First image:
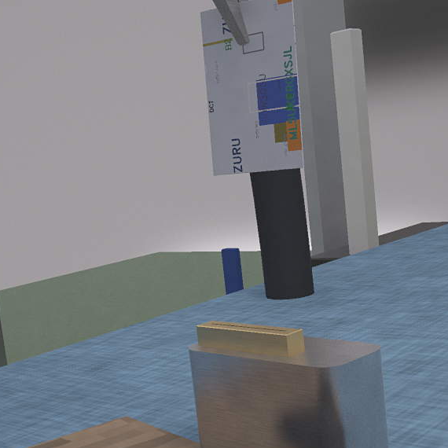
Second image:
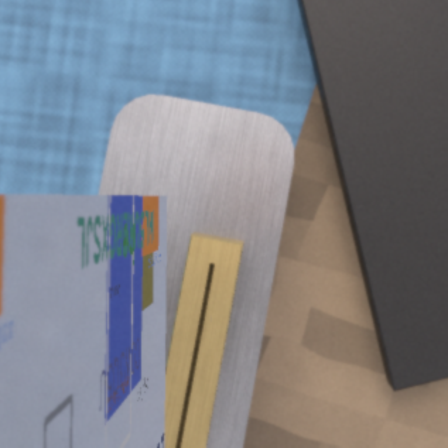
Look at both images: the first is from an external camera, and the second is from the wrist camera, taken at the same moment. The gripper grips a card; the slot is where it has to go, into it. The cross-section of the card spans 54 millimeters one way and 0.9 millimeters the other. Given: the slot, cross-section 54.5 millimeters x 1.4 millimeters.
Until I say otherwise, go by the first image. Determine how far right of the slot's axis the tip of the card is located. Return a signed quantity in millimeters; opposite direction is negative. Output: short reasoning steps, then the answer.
Leading end at (257, 171), slot at (246, 327)
Gap along the axis ≈ 83.9 mm
Pushed straight in, it lands at (273, 328)
Its miss has a component of 26.0 px right
Scale that way ≈ 1.86 px/mm
Offset = 26.0 / 1.86 = 14.0 mm
=> 14.0

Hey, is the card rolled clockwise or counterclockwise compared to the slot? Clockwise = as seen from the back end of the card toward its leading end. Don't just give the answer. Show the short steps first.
Across its leading end, its midline runs from (216, 175) to (301, 167)
Matched to the slot, that would run from (221, 175) to (296, 168)
So it's rolled about 10° counterclockwise
=> counterclockwise

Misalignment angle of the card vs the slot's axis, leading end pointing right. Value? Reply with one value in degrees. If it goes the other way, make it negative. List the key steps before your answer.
Leading end at (257, 171)
50 mm back along its center line: (249, 73)
If it were straight, that would be at (246, 74)
The difference has a component of 2.8 px right
At about 1.98 px/mm, that's 2.8 / 1.98 = 1.4 mm
Its back end leans asin(1.4 / 50) = 2° that way, so its leading end points left
=> -2

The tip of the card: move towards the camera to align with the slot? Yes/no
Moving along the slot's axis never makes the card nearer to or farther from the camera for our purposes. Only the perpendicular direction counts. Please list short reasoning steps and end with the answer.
The first image: leading end at (257, 171), slot at (246, 327)
The second image: leading end at (162, 372), slot at (191, 373)
Let g be the gap along the axis, d the offset away from the first image's camera, and s the offset to the right in the first image
s ≈ 14.0 mm
In the first image it looks 79.7 mm out along the axis: 0.98 g + 0.21 d = 79.7
In the second image it looks 1.3 mm out along the axis: 0.21 g + 0.76 d - 0.62 s = 1.3
Solving: g = 83.5 mm, d = -9.9 mm
=> no

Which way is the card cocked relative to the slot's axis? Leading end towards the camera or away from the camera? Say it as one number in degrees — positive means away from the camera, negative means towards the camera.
-1
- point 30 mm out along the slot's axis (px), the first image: (241, 273)
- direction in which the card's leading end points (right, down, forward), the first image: [0.09, 0.99, 0.13]
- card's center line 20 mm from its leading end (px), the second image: (141, 402)
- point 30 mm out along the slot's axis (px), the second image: (181, 403)
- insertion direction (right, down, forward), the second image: [-0.02, 0.09, 1.00]
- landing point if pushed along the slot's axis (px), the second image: (197, 301)

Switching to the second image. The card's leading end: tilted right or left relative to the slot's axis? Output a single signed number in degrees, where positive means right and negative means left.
2

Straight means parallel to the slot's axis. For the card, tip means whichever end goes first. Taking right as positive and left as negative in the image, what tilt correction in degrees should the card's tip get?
-2°
